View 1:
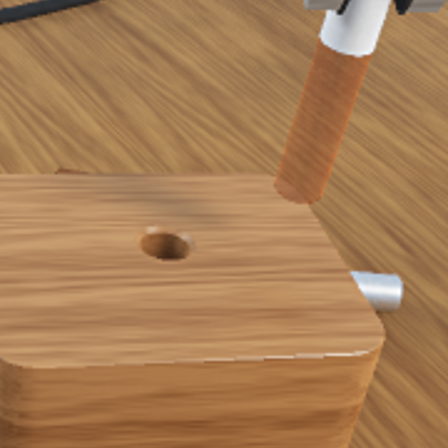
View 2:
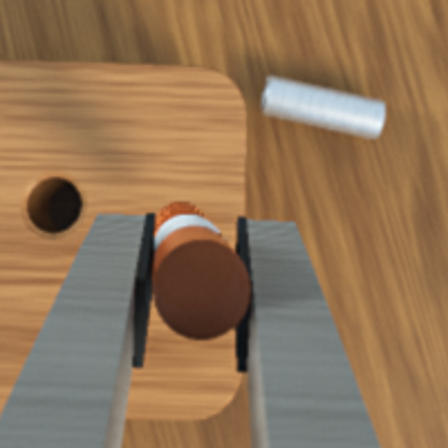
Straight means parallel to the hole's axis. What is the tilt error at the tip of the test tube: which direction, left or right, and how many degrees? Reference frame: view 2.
Left, 2°

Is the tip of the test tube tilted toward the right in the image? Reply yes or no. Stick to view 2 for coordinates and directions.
no

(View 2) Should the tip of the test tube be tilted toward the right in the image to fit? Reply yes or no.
yes

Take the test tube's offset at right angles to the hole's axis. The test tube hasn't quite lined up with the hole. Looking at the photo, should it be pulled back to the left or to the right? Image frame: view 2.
It should be pulled back to the left.

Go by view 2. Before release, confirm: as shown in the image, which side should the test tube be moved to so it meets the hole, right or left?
Left

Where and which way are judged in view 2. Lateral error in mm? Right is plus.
29 mm

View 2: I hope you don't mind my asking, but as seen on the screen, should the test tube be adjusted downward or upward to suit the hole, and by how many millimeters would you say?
Upward, 5 mm

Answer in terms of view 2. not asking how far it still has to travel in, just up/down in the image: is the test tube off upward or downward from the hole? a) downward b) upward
a

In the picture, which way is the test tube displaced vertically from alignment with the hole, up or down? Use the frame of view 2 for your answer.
Down

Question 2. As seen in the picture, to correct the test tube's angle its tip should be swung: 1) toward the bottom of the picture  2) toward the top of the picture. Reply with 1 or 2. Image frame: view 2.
1
